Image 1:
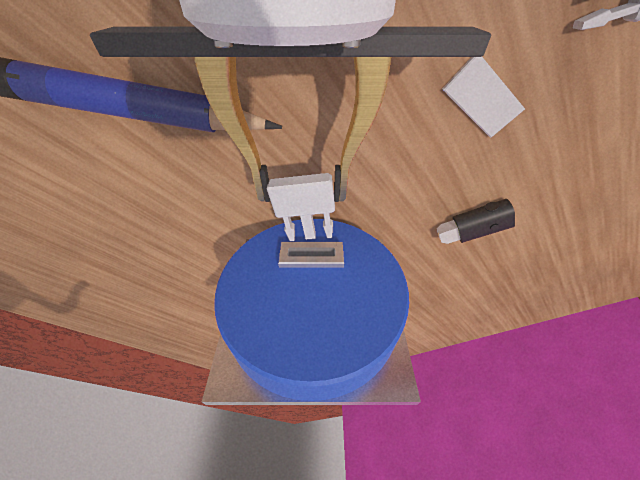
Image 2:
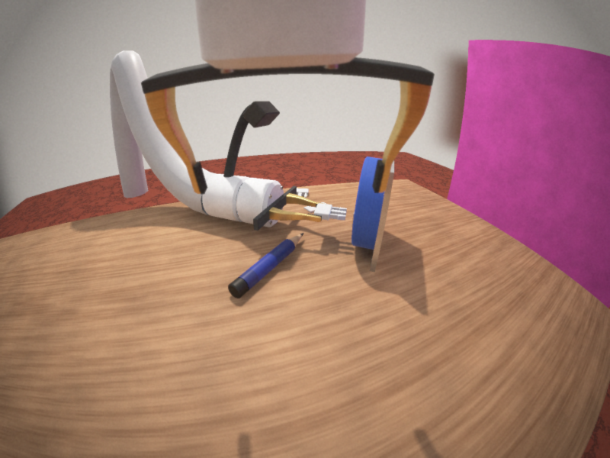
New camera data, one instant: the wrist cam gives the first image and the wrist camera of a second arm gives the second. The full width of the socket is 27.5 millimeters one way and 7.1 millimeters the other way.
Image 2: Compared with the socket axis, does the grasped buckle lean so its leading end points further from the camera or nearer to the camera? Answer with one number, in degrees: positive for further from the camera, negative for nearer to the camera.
7
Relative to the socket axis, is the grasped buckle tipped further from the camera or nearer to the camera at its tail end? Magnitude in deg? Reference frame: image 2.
Nearer, 7°
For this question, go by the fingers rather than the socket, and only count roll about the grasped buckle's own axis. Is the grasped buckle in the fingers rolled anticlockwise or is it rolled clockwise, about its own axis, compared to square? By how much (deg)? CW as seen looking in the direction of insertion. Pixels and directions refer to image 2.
0°
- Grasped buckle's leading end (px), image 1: (310, 235)
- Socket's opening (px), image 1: (311, 251)
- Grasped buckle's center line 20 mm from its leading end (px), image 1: (304, 208)
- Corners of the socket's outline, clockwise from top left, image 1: (288, 247), (335, 247), (335, 256), (287, 256)
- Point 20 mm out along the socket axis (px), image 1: (310, 226)
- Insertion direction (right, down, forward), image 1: [0.00, 0.69, 0.72]
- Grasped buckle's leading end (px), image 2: (346, 214)
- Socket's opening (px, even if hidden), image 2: (355, 213)
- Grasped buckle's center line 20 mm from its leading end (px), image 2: (329, 212)
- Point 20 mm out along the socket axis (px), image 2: (338, 210)
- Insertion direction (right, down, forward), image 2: [0.94, 0.18, -0.27]
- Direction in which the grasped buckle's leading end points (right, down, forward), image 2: [0.98, 0.13, -0.16]
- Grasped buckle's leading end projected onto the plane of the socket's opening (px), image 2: (354, 215)
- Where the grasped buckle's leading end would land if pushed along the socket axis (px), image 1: (311, 248)
